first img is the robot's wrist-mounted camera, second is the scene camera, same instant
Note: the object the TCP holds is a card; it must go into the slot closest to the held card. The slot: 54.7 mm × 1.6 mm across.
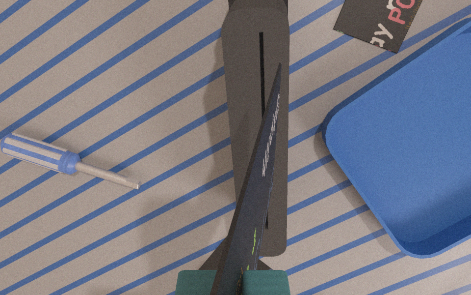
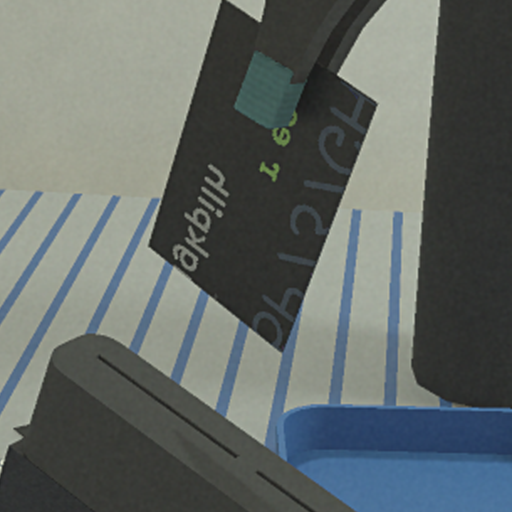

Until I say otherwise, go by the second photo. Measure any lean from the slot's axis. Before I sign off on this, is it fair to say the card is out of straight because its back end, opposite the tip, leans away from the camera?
No
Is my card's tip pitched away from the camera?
Yes.
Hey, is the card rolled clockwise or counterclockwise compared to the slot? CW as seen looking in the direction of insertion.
Clockwise
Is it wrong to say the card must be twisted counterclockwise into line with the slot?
No
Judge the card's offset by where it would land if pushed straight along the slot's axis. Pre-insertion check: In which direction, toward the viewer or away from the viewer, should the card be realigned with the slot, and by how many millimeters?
Toward the viewer, 5.4 mm
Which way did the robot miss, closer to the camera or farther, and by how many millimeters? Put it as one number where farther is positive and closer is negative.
+5.4 mm
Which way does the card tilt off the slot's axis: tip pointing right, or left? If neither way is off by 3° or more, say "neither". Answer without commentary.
neither
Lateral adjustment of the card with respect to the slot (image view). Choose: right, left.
Left
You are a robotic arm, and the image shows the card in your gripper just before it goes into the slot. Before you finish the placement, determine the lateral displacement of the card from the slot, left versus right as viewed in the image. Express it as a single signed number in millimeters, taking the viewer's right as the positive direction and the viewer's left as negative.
+2.4 mm
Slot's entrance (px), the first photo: [262, 92]
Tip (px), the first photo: [275, 131]
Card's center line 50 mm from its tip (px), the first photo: [252, 231]
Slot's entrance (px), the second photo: [165, 404]
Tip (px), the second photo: [213, 298]
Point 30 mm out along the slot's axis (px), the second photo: [195, 324]
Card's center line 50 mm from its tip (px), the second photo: [260, 160]
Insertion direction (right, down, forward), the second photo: [-0.26, 0.82, 0.51]
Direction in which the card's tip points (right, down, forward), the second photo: [-0.21, 0.76, 0.61]
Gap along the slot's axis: 37.2 mm
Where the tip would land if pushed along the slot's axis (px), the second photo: [176, 398]
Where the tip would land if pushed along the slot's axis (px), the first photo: [275, 91]
